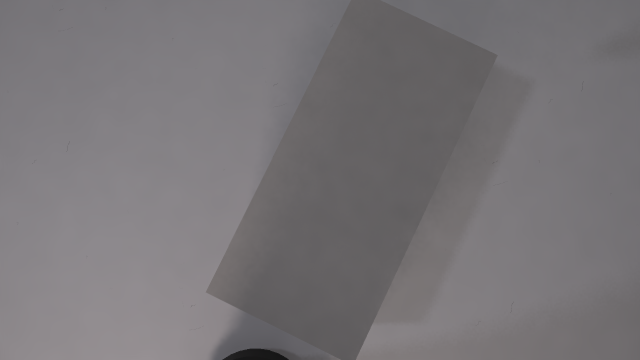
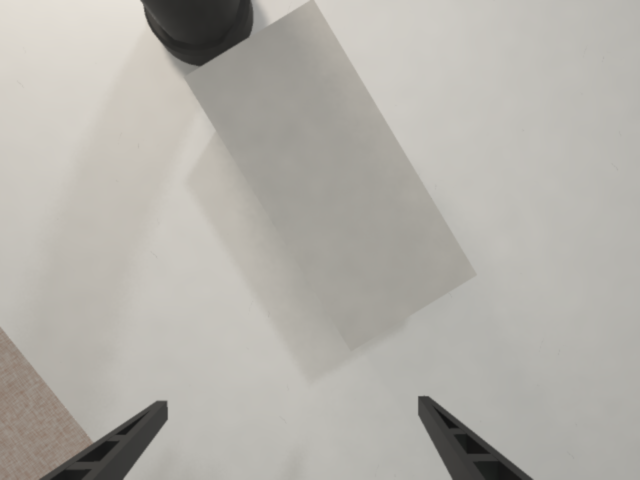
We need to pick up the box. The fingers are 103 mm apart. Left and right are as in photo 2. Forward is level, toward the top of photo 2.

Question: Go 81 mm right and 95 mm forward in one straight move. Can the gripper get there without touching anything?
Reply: Yes
